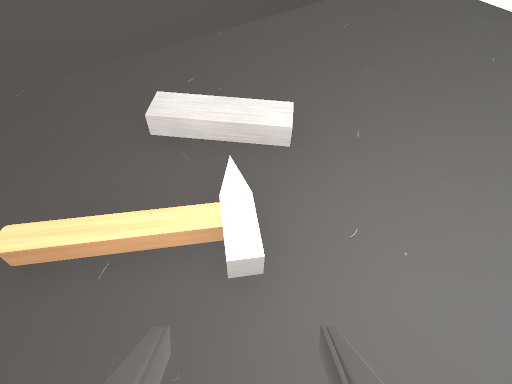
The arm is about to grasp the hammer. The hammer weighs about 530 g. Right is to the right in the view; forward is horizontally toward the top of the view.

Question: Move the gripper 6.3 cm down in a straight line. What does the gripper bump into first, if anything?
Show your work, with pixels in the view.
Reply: Path of the gripper's tip: (245, 339) to (245, 372)
Height above the table: 9.1 cm to 2.8 cm
Nothing is in the way.
Answer: Nothing
